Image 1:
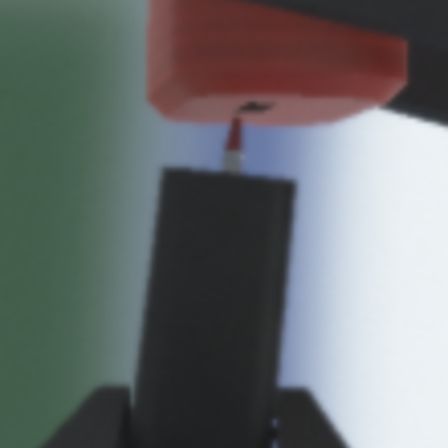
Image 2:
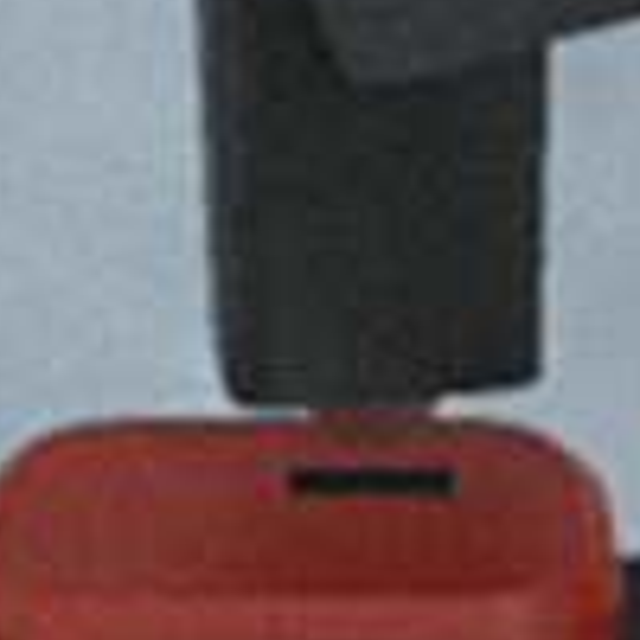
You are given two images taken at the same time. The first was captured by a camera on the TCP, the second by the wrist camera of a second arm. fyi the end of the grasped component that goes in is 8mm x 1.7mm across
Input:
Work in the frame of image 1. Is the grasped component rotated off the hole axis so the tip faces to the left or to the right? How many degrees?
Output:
Right, 5°

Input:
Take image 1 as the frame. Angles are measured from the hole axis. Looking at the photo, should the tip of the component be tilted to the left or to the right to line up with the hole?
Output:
To the left.

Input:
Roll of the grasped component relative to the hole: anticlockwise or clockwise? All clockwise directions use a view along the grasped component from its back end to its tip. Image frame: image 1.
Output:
Anticlockwise

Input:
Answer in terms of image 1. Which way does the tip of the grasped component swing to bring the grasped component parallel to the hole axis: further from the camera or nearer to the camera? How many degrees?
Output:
0°
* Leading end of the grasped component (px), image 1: (237, 118)
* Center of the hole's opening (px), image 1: (255, 107)
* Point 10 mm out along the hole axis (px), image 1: (254, 215)
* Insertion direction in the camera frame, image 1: [0.01, -1.00, 0.08]
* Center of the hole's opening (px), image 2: (372, 481)
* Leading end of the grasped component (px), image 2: (374, 447)
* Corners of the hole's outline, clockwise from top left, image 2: (289, 467), (455, 467), (457, 495), (287, 495)
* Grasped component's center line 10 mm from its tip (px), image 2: (372, 278)
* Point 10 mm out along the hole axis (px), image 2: (371, 319)
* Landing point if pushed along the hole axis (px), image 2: (374, 464)
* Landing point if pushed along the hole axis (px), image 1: (237, 106)
